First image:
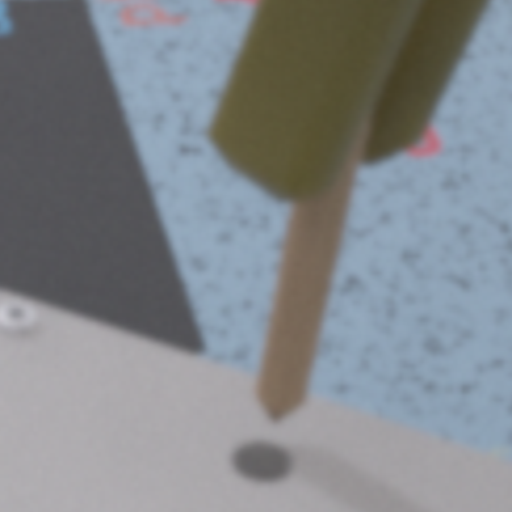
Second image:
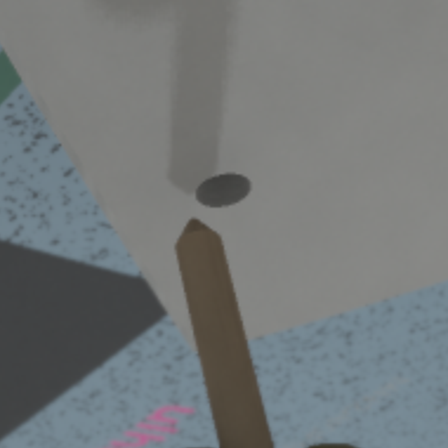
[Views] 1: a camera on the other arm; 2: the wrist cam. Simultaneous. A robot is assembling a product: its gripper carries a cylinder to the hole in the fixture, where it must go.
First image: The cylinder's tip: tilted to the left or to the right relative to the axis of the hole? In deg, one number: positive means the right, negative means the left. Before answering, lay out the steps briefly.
Tip at [275, 418]
20 mm back along its center line: [314, 235]
If it were straight, that would be at [310, 232]
The difference has a component of 4.0 px to the right
At about 12.04 px/mm, that's 4.0 / 12.04 = 0.3 mm
Its tail end leans asin(0.3 / 20) = 1° that way, so its tip points to the left
Final answer: -1
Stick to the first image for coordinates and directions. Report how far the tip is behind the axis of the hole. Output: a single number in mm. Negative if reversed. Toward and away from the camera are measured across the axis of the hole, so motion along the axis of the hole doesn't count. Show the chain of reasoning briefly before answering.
The first image: tip at [275, 418], hole at [262, 461]
The second image: tip at [193, 221], hole at [223, 190]
Let g be the gap along the axis, d the offset away from the first image's camera, and s the offset to the right in the first image
s ≈ 0.4 mm
In the first image it looks 4.1 mm out along the axis: 0.77 g + 0.64 d = 4.1
In the second image it looks -3.7 mm across the axis (right is positive): -0.92 d - 0.39 s = -3.7
Solving: g = 2.1 mm, d = 3.9 mm
Final answer: 3.9
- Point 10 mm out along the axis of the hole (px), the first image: [279, 374]
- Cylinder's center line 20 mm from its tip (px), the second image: [233, 392]
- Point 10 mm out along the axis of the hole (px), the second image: [242, 272]
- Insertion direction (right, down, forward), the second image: [-0.21, -0.70, 0.68]
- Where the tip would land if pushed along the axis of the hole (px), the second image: [189, 204]
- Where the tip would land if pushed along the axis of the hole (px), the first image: [272, 436]
